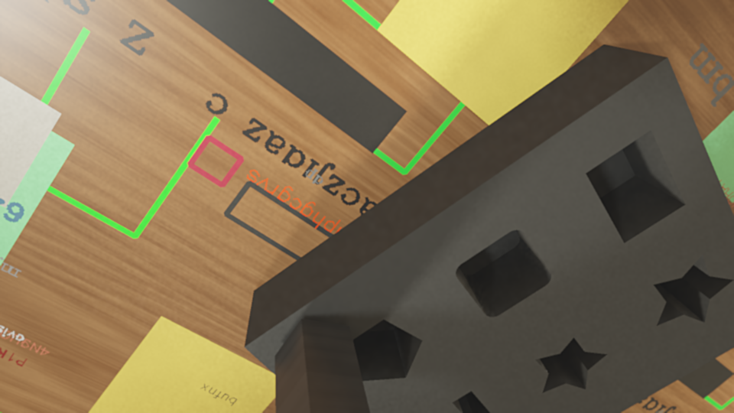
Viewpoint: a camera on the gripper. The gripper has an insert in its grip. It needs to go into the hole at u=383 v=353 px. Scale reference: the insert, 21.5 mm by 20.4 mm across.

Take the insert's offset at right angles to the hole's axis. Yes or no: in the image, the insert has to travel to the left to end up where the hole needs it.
No
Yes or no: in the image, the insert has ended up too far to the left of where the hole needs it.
Yes
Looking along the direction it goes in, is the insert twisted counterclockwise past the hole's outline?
Yes.
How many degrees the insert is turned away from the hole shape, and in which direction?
19° counterclockwise
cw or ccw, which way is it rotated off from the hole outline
ccw
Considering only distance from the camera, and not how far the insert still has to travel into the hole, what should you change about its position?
Move it farther from the camera
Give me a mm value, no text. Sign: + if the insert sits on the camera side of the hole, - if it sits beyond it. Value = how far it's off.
6
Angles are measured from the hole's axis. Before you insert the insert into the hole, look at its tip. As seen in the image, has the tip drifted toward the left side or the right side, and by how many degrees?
The left side, 4 degrees
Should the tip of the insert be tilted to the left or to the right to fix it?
The tip should be tilted to the right.
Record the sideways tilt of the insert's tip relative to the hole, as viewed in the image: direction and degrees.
Left, 4°
